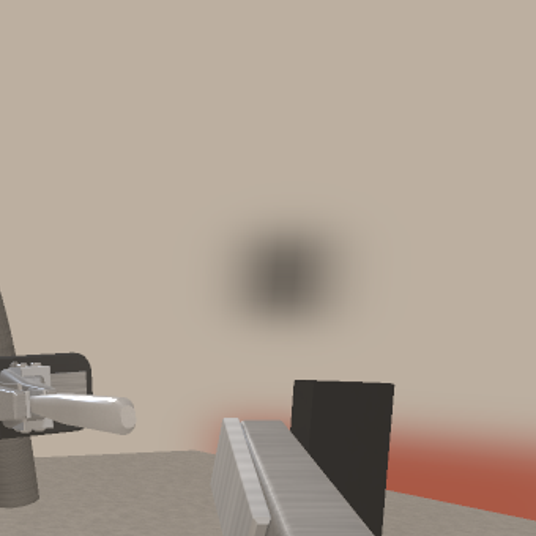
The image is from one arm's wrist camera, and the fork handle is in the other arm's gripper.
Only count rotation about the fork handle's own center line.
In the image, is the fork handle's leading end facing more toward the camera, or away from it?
Toward
